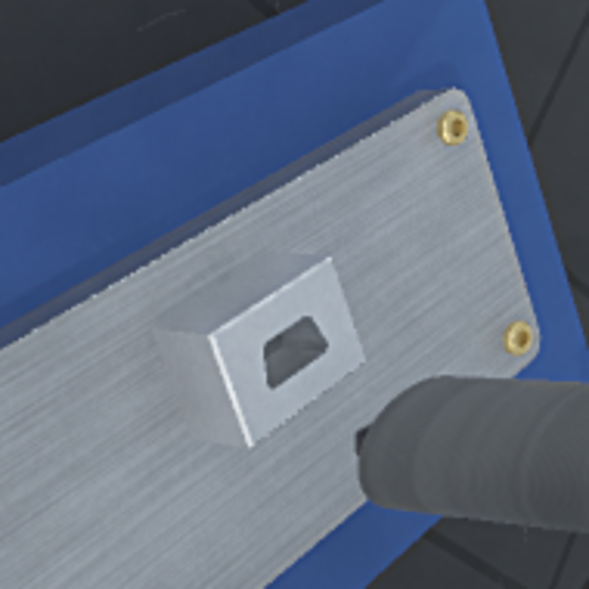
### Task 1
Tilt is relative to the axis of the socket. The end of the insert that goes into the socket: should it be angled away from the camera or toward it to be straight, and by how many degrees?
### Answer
Toward the camera, 2°

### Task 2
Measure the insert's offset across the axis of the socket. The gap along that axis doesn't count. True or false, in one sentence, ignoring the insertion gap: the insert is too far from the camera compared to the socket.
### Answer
False, it is not too far from the camera.

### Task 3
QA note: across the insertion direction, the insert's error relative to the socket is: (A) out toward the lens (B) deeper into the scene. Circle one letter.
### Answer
A

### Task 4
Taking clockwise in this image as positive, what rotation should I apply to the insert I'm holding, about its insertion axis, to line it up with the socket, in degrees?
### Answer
-7°

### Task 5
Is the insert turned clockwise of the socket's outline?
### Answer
Yes.

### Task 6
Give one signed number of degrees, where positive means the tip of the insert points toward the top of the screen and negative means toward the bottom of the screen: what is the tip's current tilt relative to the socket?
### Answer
-3

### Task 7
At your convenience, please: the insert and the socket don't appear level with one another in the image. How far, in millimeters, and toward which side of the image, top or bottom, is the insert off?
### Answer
Toward the bottom, 8.5 mm

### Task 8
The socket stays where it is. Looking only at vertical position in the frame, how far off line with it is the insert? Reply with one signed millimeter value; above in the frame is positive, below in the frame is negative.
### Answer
-8.5 mm
